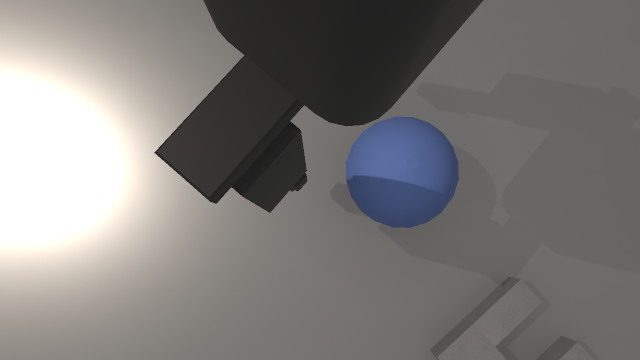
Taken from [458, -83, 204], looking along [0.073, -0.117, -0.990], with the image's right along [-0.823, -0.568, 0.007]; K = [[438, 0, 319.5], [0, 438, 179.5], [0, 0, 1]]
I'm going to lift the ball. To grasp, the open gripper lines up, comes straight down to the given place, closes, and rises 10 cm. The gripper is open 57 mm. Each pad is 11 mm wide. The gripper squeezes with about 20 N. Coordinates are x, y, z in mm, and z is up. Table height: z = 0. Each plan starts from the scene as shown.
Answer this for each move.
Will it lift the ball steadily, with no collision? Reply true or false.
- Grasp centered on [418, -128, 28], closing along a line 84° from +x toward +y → false
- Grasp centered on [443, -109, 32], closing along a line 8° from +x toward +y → false
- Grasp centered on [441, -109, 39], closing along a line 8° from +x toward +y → false
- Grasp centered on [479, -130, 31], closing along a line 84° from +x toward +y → false
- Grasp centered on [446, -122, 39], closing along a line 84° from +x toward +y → false
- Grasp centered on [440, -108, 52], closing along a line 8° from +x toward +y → false
